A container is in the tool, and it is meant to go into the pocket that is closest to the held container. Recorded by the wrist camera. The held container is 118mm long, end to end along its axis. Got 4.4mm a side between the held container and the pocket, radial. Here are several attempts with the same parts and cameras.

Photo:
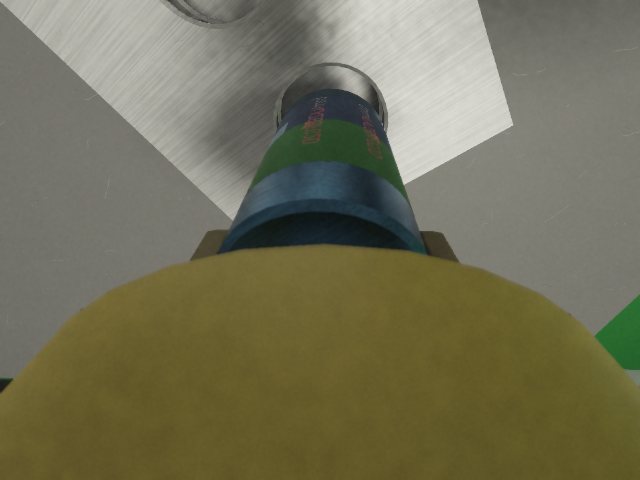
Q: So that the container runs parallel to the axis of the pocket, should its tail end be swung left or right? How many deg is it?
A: 2° right

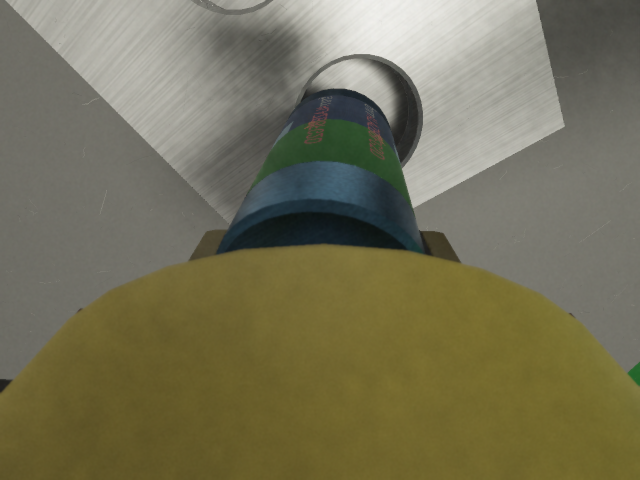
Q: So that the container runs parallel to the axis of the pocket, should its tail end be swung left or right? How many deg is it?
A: 5° right

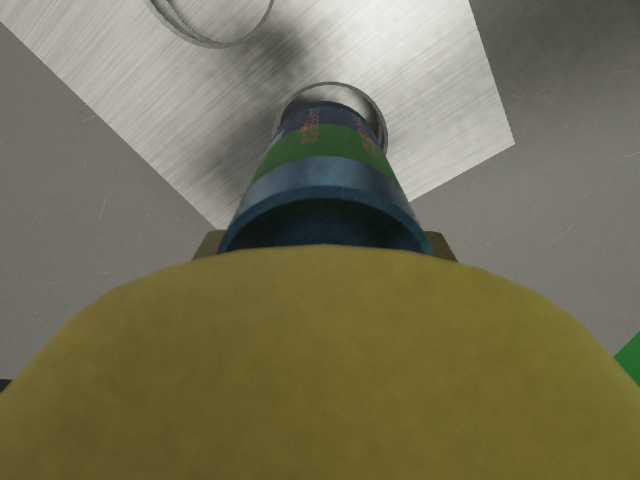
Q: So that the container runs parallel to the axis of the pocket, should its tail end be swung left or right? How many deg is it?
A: 0°

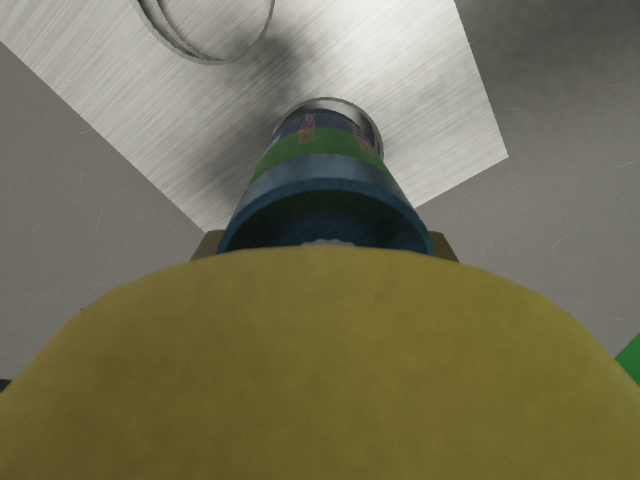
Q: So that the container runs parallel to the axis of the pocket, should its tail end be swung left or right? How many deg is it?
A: 1° left

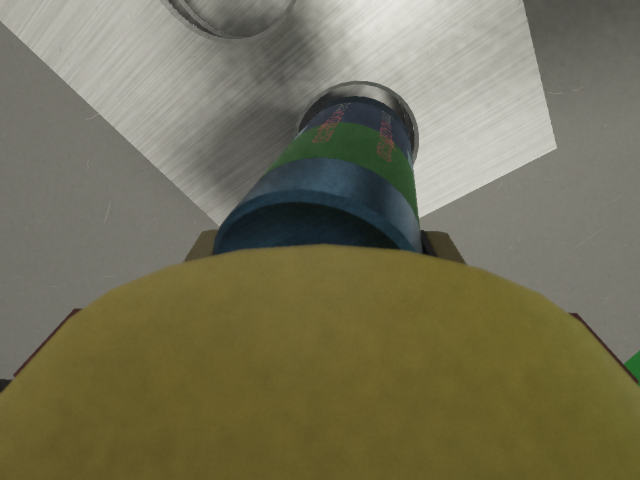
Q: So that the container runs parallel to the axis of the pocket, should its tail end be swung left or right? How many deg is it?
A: 10° right

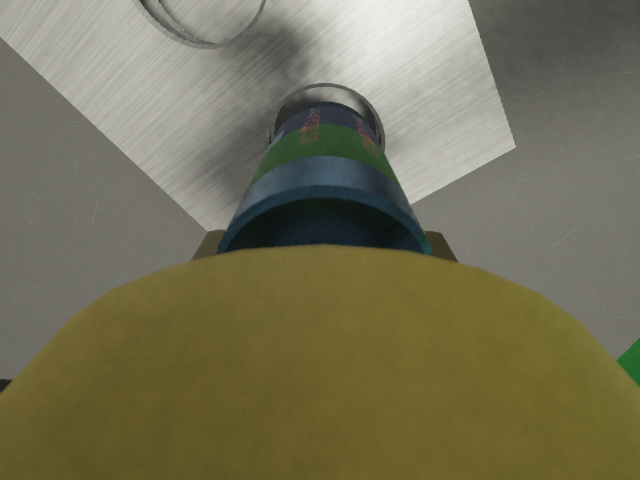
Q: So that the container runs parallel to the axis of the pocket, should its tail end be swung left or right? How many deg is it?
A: 0°

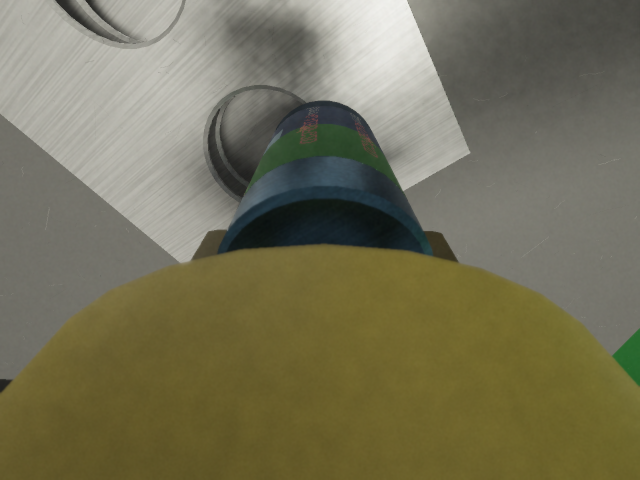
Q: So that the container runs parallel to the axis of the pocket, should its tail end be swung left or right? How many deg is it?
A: 1° left

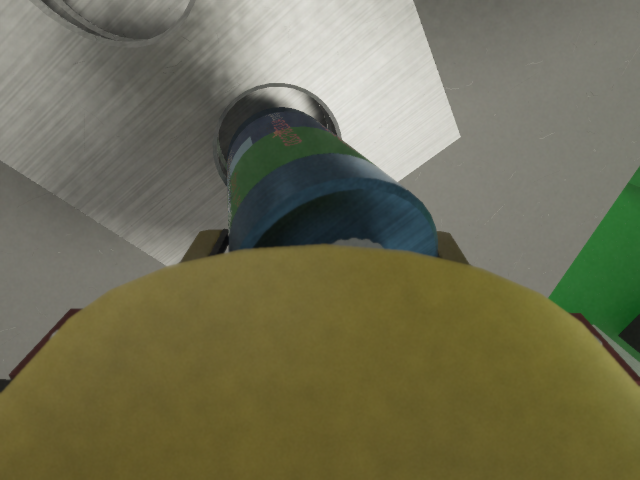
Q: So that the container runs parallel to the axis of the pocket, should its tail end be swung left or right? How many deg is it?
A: 3° left
